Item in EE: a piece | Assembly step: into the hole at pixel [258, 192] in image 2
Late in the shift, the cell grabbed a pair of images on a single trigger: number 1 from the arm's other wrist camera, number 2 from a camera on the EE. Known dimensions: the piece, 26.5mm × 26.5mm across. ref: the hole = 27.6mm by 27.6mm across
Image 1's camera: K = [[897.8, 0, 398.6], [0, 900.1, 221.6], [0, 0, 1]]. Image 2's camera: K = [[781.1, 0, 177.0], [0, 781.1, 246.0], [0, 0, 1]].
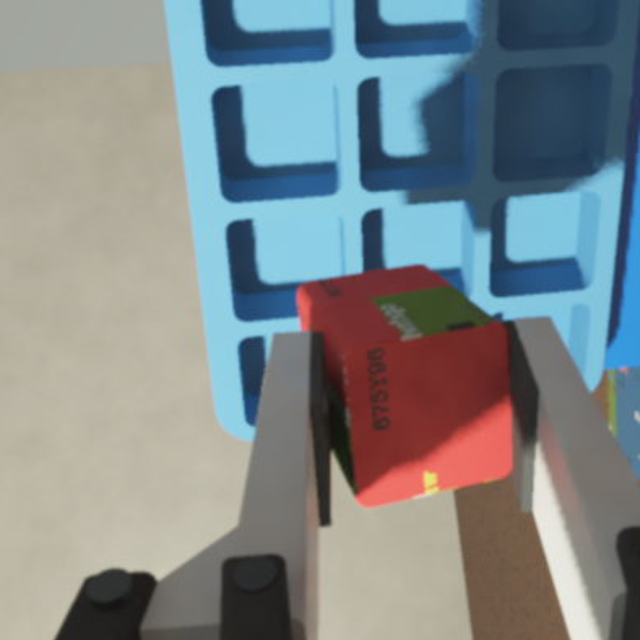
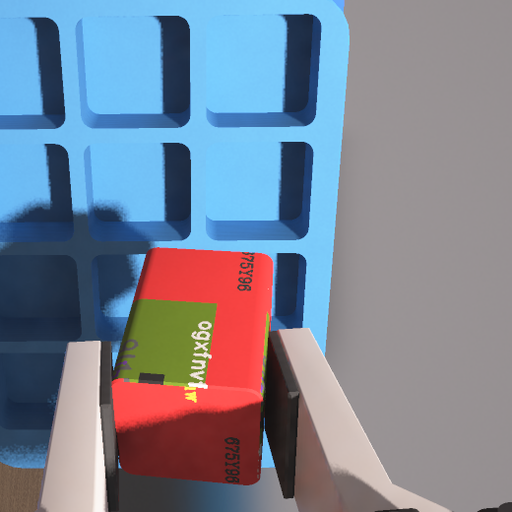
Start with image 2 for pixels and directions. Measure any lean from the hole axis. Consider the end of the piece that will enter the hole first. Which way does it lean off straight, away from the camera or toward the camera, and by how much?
Toward the camera, 12°
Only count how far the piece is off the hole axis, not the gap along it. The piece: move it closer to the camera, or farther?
Closer
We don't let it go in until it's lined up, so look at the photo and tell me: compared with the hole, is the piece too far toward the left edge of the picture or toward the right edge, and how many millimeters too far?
Toward the left edge, 14.8 mm
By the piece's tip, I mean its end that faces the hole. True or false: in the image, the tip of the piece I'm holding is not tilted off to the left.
True
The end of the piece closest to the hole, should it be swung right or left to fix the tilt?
It should be swung left.
